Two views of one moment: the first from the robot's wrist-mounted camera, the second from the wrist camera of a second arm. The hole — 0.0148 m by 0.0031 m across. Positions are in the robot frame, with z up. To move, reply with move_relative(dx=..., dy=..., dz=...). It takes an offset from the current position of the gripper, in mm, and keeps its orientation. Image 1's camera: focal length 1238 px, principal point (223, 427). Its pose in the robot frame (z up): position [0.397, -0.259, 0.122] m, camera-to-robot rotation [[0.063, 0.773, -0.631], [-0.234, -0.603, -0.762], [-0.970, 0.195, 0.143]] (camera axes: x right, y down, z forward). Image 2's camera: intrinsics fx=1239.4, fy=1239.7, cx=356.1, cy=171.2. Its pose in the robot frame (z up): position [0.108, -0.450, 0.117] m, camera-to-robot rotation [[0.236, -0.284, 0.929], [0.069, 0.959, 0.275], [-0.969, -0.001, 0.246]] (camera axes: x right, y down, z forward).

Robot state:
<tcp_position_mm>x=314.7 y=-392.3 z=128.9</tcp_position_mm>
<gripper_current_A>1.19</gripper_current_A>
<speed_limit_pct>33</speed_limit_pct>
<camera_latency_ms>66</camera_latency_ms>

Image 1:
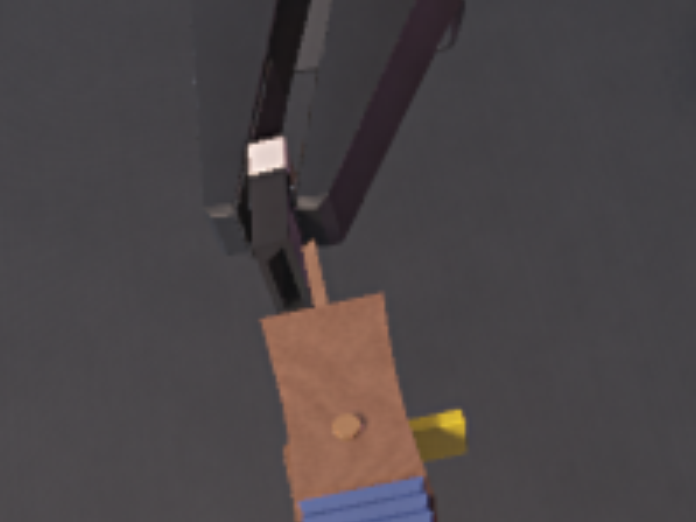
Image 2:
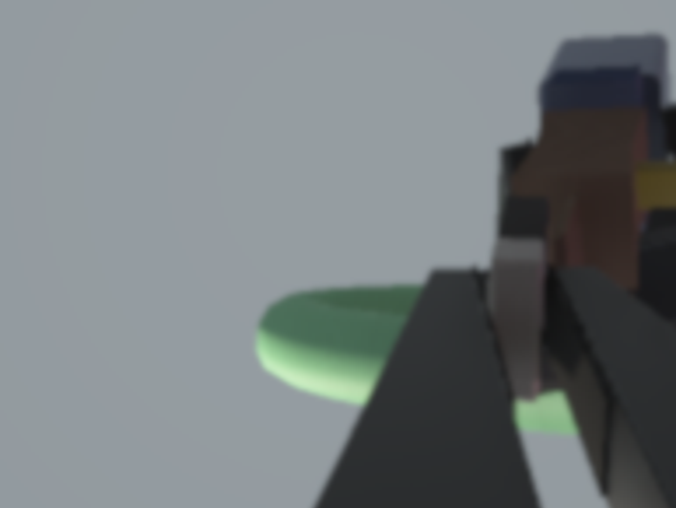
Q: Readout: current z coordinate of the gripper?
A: 128.9
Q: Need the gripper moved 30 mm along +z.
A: move_relative(dx=0.0, dy=0.0, dz=30.0)
